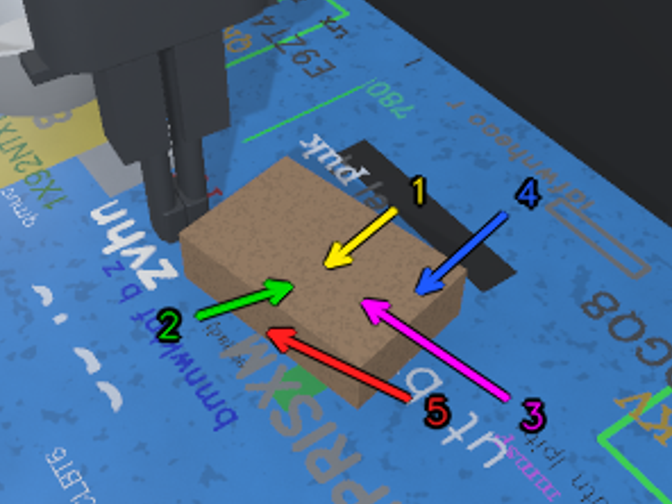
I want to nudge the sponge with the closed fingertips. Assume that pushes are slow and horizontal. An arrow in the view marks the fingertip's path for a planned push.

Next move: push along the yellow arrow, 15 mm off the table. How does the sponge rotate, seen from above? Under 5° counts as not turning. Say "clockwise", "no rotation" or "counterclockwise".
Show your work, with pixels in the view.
The push goes from (393, 211) to (329, 264).
In the view, it goes mostly left.
The center of mass is at (319, 273).
The push's line passes through the center of mass.
Pushing left, through the center of mass, slides it with almost no turn.
Answer: no rotation
